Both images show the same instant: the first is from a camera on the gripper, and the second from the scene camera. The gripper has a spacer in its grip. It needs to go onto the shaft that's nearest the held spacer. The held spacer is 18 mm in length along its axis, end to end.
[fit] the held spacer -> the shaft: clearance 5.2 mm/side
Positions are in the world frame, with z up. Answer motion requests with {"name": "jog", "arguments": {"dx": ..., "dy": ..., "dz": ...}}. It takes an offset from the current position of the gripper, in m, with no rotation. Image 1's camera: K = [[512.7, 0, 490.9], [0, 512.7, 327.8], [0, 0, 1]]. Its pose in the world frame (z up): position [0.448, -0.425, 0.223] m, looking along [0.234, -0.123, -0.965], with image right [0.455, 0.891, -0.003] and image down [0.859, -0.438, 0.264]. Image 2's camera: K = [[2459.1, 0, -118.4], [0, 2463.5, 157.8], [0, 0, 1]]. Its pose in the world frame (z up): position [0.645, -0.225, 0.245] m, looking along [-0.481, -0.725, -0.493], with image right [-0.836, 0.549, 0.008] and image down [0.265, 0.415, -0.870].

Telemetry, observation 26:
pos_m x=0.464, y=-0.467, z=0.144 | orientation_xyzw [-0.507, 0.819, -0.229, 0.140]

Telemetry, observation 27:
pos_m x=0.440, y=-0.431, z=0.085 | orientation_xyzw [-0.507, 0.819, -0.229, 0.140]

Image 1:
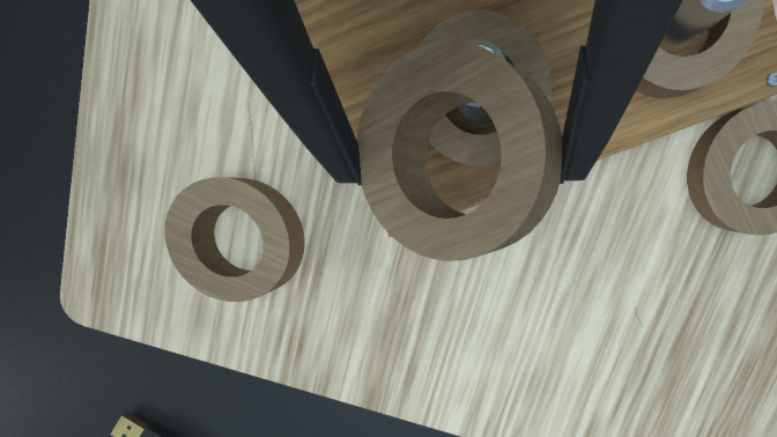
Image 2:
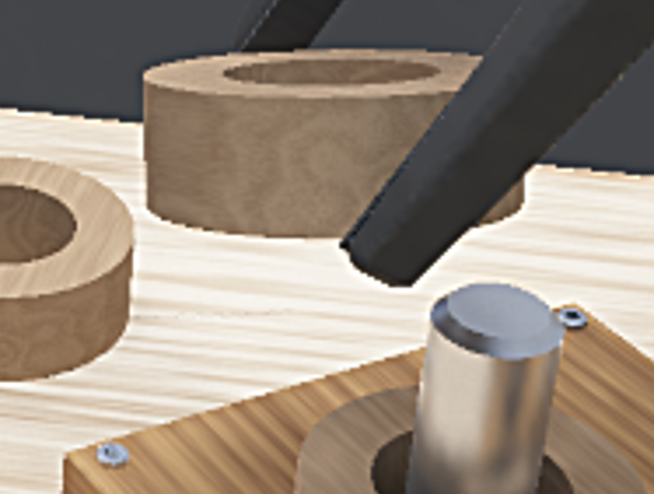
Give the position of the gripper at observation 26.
x=0.464, y=-0.467, z=0.144
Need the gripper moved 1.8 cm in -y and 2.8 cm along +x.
{"name": "jog", "arguments": {"dx": 0.028, "dy": -0.018, "dz": 0.000}}
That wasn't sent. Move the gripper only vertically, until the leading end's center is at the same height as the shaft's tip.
{"name": "jog", "arguments": {"dx": 0.000, "dy": 0.000, "dz": -0.018}}
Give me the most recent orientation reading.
[-0.507, 0.819, -0.229, 0.140]
